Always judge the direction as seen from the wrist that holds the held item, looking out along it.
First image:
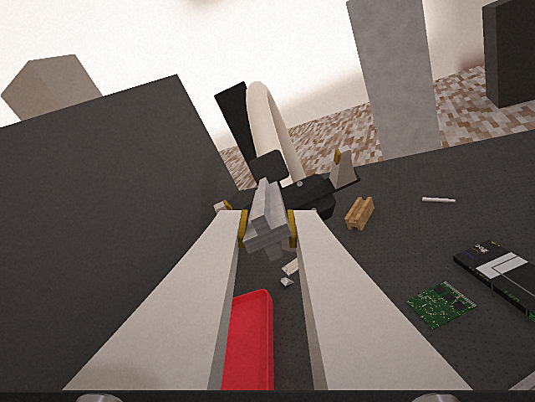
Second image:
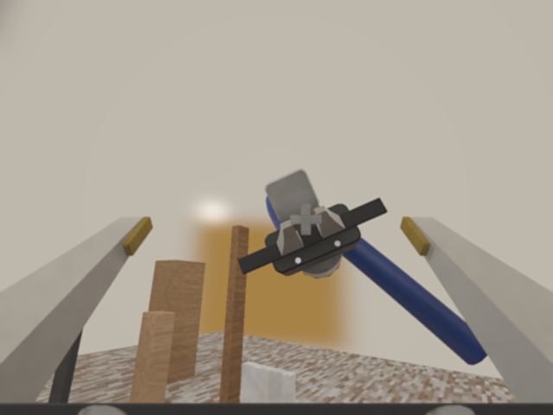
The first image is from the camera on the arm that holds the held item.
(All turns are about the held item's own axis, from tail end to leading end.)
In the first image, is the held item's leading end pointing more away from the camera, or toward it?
Away
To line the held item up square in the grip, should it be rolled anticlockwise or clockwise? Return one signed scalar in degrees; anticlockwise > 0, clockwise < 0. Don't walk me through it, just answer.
-24
